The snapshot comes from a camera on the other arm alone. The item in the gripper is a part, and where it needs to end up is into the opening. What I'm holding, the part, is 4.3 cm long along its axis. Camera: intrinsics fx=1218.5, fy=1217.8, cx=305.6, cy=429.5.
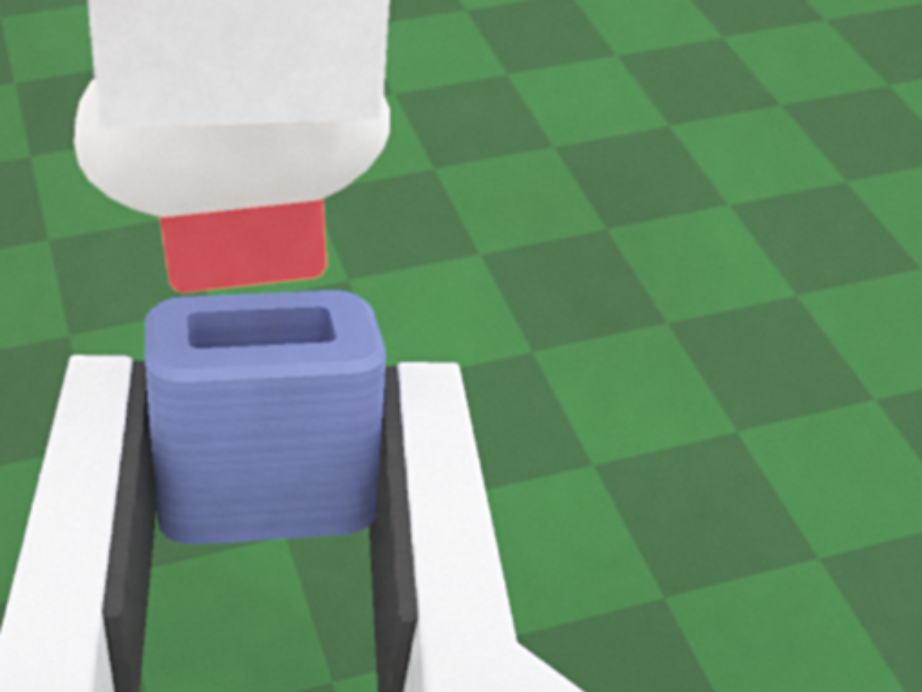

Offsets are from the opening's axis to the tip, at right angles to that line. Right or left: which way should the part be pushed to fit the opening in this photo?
It should be pushed to the right.

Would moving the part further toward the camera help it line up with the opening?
No

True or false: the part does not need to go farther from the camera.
False

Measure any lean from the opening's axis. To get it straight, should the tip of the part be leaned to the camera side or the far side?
Lean it 4° to the camera side.

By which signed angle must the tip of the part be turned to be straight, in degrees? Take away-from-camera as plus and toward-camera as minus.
-4°

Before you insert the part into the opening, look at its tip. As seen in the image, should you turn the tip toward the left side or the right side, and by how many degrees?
The left side, 4 degrees

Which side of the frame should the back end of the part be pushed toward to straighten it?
Right

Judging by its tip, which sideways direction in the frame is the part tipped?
Right
